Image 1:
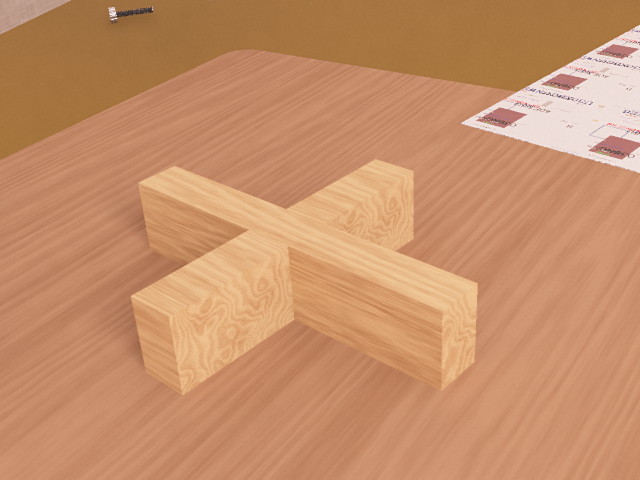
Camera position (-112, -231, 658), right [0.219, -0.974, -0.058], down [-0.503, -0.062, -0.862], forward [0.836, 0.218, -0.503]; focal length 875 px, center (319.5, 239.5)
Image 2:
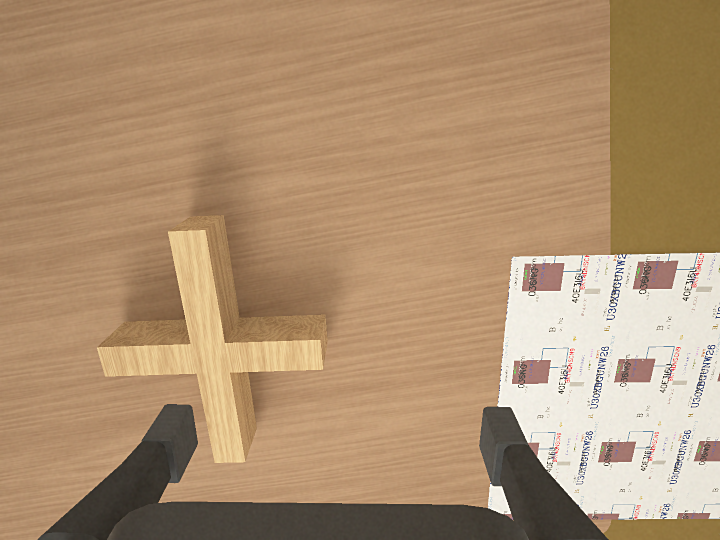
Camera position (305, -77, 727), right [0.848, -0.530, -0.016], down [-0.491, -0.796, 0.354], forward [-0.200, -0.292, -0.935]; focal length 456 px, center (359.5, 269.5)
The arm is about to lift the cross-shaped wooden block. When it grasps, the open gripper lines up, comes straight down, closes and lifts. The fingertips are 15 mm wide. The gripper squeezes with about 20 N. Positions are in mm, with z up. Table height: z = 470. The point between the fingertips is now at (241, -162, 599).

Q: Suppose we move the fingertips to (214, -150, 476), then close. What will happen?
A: A finger hits the cross-shaped wooden block on the way in.

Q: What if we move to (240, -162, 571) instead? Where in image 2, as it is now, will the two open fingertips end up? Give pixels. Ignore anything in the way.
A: (218, 378) and (462, 380)

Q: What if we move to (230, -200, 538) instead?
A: (270, 405) and (467, 407)

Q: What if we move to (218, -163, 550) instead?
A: (195, 375) and (409, 377)

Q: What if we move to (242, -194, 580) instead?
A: (265, 447) and (508, 449)
